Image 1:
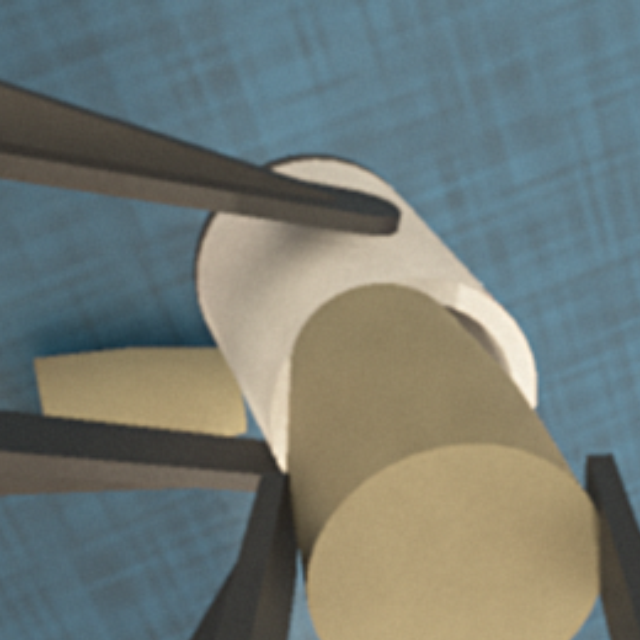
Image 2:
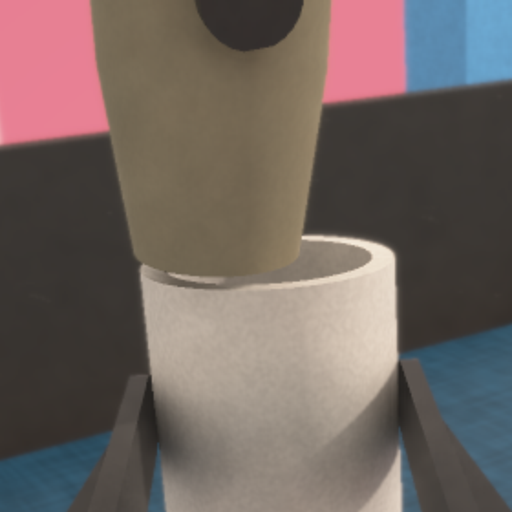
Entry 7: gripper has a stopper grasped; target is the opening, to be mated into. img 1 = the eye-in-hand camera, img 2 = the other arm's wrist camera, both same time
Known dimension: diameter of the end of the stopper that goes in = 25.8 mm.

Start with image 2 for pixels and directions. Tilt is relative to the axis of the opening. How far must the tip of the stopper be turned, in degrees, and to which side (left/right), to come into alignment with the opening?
4 degrees, right

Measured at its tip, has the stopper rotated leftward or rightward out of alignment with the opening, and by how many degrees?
Leftward, 4°

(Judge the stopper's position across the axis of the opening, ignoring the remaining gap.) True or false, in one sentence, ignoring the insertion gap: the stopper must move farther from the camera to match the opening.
True, it must move farther from the camera.

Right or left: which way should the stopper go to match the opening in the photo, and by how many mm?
Right, 6.1 mm

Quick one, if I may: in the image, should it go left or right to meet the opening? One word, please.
right

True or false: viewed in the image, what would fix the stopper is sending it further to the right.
True

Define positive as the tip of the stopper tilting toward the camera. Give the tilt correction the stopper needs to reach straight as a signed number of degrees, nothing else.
6

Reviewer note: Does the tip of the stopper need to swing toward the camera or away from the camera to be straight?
The tip needs to swing 6° toward the camera.

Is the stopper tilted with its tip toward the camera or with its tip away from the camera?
It's tilted 6° with its tip away from the camera.
